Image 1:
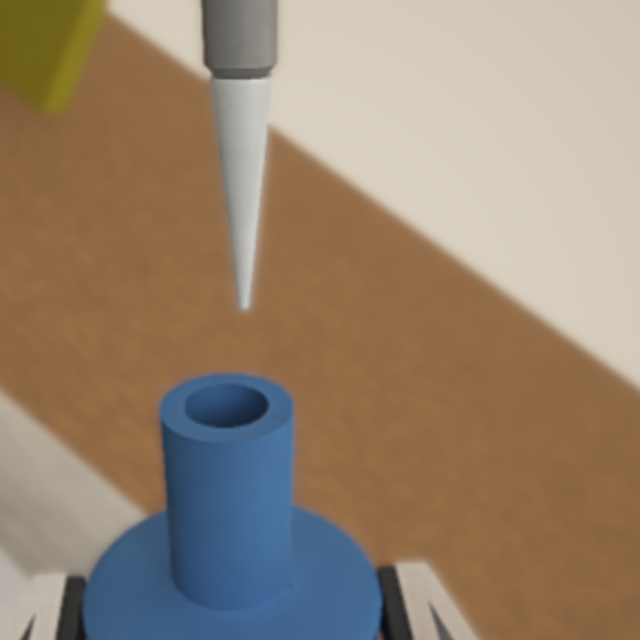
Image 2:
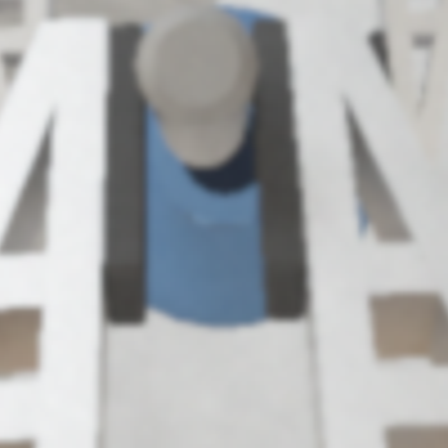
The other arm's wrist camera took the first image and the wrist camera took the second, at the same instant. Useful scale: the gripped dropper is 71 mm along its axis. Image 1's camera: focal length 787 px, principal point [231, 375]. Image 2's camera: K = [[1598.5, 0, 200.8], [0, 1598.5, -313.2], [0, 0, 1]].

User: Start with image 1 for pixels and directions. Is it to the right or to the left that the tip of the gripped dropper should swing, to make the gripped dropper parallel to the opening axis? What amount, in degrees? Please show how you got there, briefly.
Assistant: Tip at [243, 307]
20 mm back along its center line: [241, 106]
If it were straight, that would be at [240, 106]
The difference has a component of 0.8 px to the right
At about 10.98 px/mm, that's 0.8 / 10.98 = 0.1 mm
Its tail end leans asin(0.1 / 20) = 0° that way
Answer: 0°
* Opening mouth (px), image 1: [226, 404]
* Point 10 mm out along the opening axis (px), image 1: [223, 322]
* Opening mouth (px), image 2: [225, 148]
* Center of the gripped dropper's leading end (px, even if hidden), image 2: [204, 141]
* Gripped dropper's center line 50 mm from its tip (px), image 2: [200, 95]
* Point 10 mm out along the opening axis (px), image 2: [226, 142]
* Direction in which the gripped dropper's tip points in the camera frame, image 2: [0.01, 0.33, 0.94]
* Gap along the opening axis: 11.7 mm
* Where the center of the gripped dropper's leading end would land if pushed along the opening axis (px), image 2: [204, 148]
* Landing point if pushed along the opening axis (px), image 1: [245, 404]
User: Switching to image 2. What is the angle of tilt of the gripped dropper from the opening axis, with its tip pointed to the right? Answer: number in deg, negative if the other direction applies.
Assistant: 0
